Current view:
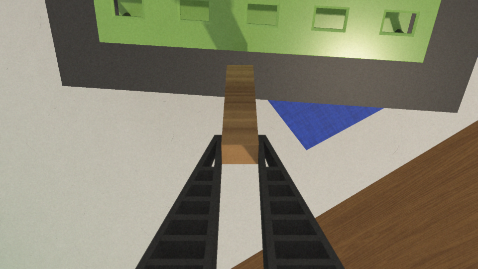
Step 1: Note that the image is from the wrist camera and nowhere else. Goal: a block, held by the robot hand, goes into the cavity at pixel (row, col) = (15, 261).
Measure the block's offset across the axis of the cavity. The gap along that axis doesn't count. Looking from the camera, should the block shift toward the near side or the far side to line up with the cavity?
Near side
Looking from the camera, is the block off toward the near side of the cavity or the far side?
Far side
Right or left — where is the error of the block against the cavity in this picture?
Left
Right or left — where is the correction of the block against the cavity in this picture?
Right
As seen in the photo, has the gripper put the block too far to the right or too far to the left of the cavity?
It has put it too far to the left.
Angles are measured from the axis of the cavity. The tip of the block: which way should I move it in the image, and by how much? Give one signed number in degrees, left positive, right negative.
-4°
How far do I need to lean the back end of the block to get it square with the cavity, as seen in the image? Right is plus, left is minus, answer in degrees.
-4°
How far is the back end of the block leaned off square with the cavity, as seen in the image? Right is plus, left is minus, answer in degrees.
4°
